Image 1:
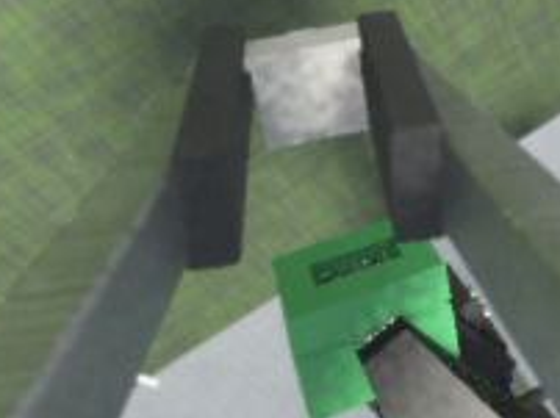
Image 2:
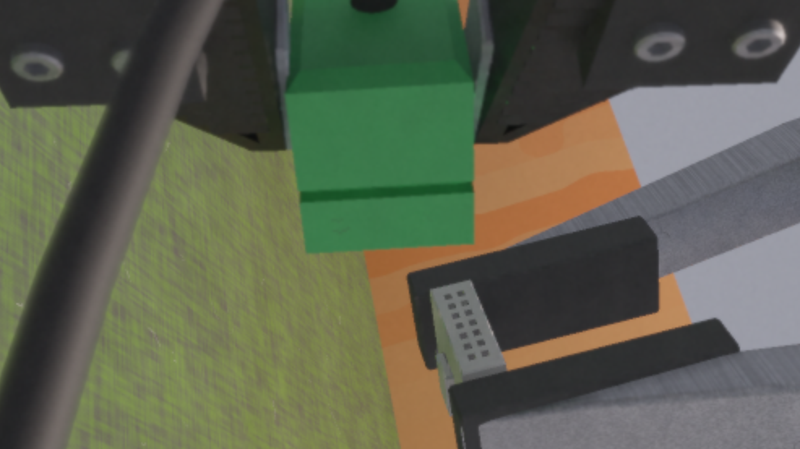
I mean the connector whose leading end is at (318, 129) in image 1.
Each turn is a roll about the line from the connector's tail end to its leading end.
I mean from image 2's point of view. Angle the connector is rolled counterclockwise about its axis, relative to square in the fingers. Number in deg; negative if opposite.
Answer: 0.3
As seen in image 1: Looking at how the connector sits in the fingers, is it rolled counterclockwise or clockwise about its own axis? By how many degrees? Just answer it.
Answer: 0.3° clockwise
